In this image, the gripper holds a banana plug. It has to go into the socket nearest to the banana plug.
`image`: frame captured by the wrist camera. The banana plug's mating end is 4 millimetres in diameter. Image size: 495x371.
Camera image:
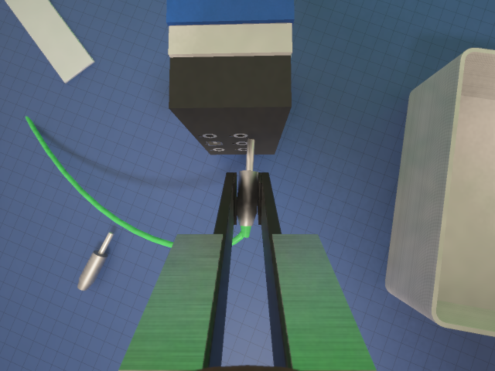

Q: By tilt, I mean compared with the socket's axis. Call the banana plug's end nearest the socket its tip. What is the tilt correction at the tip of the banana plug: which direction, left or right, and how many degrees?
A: Left, 3°

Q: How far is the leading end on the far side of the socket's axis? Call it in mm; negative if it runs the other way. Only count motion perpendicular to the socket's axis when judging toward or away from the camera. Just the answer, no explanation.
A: -1.5

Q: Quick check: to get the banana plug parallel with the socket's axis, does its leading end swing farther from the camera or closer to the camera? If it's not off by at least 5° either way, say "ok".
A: ok
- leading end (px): (251, 139)
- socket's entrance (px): (240, 135)
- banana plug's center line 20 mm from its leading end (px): (248, 175)
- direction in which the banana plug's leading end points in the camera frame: [0.06, -1.00, 0.07]
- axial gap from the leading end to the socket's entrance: 2.3 mm
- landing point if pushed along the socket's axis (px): (251, 134)
